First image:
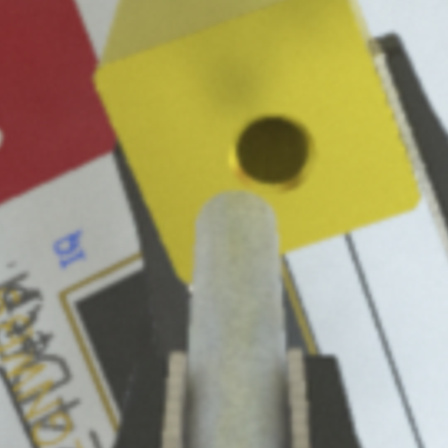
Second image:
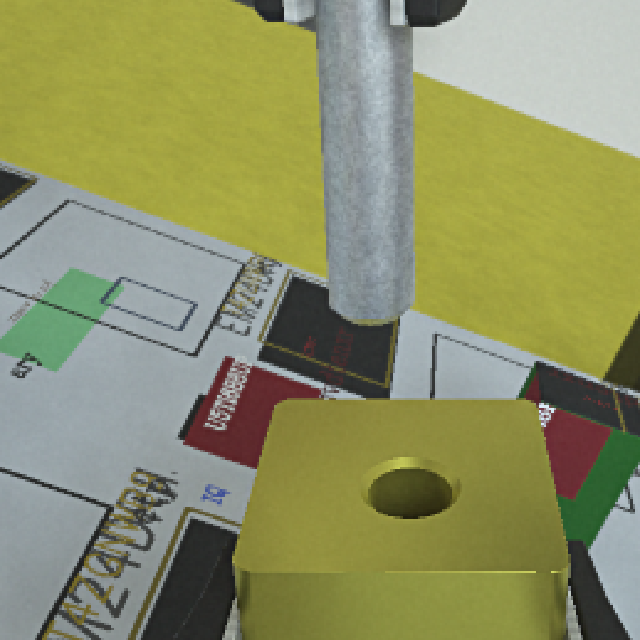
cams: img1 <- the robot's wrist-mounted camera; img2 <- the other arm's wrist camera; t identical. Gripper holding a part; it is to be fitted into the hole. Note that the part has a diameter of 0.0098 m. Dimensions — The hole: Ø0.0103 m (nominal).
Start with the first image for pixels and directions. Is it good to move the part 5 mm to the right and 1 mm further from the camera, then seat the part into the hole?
Yes. It's already straight, so go ahead.
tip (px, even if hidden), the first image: [236, 221]
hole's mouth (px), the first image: [272, 154]
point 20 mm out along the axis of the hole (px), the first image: [276, 224]
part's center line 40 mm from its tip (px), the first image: [237, 435]
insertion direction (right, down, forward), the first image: [0.02, -0.25, 0.97]
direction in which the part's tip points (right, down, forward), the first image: [0.02, -0.25, 0.97]
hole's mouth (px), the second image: [410, 486]
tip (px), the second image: [372, 312]
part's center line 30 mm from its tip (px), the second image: [364, 47]
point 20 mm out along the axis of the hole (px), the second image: [407, 338]
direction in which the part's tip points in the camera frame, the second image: [0.02, 0.92, 0.39]
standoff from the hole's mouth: 22 mm
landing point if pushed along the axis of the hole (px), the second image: [377, 471]
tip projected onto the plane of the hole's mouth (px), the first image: [237, 145]

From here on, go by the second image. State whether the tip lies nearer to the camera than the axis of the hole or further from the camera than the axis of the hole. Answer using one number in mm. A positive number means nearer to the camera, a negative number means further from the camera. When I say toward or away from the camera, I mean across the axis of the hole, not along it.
-3

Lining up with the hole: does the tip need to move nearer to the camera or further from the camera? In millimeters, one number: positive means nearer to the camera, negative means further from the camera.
3
